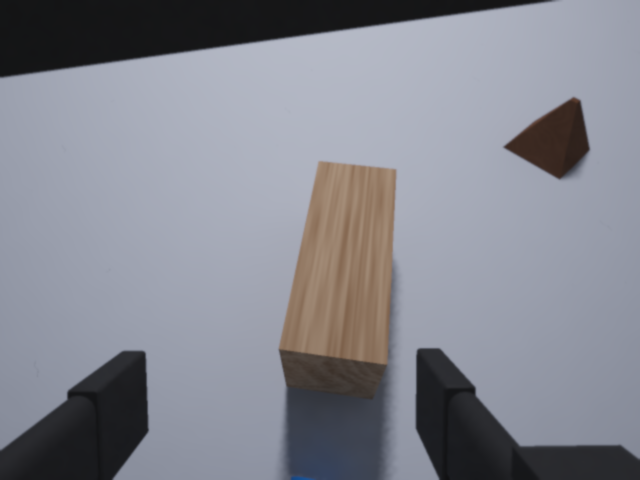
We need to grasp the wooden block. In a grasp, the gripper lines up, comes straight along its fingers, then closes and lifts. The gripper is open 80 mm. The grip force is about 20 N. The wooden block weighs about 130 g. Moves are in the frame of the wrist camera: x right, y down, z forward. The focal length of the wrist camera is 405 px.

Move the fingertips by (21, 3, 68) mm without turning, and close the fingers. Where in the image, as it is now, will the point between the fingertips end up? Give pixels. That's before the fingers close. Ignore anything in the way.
(340, 343)

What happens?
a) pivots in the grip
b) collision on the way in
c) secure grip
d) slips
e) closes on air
c

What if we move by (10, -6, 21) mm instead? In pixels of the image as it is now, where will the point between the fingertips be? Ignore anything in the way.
(315, 351)

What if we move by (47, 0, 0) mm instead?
(440, 390)
